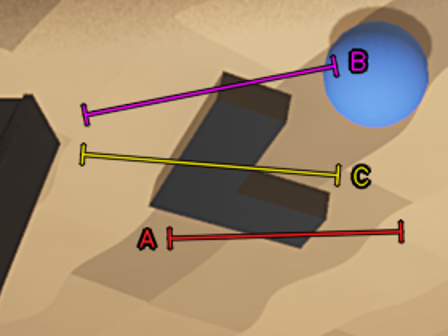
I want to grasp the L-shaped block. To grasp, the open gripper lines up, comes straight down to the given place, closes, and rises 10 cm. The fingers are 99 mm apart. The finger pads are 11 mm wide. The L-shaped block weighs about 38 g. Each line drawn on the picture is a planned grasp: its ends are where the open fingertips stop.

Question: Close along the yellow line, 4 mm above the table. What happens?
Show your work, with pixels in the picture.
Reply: Open fingertips: (82, 154) and (337, 175)
Way in: clear.
The fingers overlap it by 9 mm from their tips.
Width at the pads: 32 mm
Once gripped, the pads press on it about 20° from head-on.
Weight: about 38 g
Center of mass: (236, 172), 11 mm horizontally from the middle of where it's gripped
The pads can hold that.
Answer: It's held firmly, and lifts cleanly.
